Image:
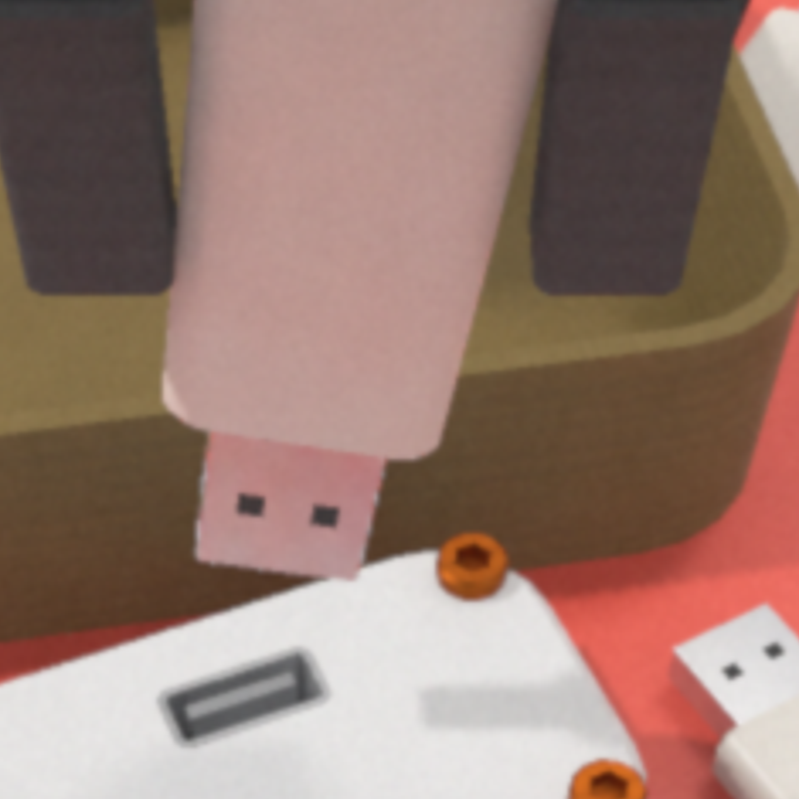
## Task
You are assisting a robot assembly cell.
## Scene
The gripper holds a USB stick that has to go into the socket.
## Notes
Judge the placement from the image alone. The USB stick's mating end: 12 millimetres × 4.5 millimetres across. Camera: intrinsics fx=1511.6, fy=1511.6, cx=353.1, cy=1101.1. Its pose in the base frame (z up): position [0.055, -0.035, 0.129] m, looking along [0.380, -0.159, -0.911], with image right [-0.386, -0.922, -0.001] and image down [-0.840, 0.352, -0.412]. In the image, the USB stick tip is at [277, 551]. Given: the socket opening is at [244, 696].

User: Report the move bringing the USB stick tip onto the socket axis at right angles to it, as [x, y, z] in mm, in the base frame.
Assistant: [1.8, 3.1, 0.0]

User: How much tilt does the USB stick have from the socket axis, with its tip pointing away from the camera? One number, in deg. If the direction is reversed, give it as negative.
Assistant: -3

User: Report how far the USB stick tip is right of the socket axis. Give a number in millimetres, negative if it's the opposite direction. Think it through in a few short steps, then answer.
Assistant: Tip at [277, 551], socket at [244, 696]
Gap along the axis ≈ 17.0 mm
Pushed straight in, it lands at [286, 701]
Its miss has a component of 41.9 px right
Scale that way ≈ 11.83 px/mm
Offset = 41.9 / 11.83 = 3.5 mm
So: 3.5

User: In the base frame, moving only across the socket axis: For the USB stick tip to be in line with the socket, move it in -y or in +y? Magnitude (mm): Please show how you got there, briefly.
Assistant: Move right ≈ -3.5 mm, along [-0.30, -0.95, 0.00]
Move away from the camera ≈ 0.8 mm, along [0.95, -0.30, 0.00]
y: -3.5 × -0.95 + 0.8 × -0.3 = 3.1 mm
So: +y, 3.1 mm

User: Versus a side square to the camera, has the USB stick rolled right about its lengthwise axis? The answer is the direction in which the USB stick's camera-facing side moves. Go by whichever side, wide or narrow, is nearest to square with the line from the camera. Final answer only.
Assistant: yes

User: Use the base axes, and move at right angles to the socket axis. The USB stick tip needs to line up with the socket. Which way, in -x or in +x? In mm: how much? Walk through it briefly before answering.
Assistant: Move right ≈ -3.5 mm, along [-0.30, -0.95, 0.00]
Move away from the camera ≈ 0.8 mm, along [0.95, -0.30, 0.00]
x: -3.5 × -0.3 + 0.8 × 0.95 = 1.8 mm
So: +x, 1.8 mm

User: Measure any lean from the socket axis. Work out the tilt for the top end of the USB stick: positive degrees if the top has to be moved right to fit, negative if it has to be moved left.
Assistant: -11°

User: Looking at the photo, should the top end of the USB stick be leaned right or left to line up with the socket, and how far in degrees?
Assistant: Left, 11°

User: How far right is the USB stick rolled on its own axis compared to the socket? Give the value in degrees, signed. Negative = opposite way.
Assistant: -23

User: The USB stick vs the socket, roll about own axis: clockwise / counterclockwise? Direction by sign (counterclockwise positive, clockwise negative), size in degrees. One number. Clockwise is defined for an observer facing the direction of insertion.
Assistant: -23

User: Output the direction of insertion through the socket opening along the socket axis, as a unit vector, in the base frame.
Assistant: [0.00, 0.00, -1.00]

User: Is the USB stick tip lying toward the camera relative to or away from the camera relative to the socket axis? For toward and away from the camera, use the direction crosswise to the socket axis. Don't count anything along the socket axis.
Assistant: toward

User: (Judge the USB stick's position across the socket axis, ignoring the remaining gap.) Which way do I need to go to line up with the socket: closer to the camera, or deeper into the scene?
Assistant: Deeper into the scene.
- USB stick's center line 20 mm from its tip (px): [321, 301]
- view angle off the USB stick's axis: 49°
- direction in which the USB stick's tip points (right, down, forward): [-0.18, 0.47, 0.86]
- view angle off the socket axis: 39°
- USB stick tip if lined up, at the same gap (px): [229, 547]
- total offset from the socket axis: 3.6 mm
